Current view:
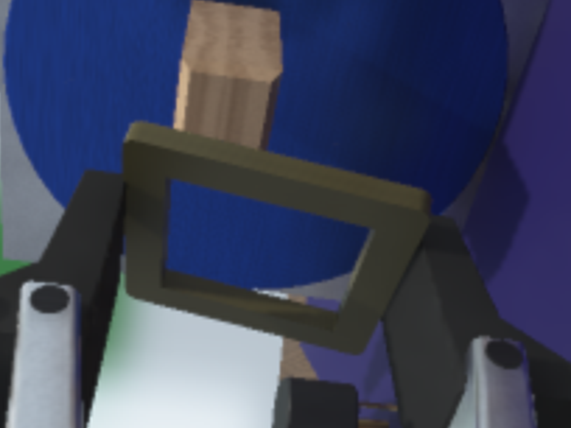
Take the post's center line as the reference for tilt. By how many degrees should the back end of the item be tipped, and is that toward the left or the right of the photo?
12°, toward the right.
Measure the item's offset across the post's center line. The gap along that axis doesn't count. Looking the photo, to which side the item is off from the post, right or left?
Right
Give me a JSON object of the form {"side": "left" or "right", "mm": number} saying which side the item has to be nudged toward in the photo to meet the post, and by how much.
{"side": "left", "mm": 7.6}
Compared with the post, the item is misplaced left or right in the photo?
Right
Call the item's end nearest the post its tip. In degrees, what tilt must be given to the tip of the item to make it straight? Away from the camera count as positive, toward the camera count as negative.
+18°
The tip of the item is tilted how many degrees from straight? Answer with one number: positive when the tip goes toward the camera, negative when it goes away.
+18°
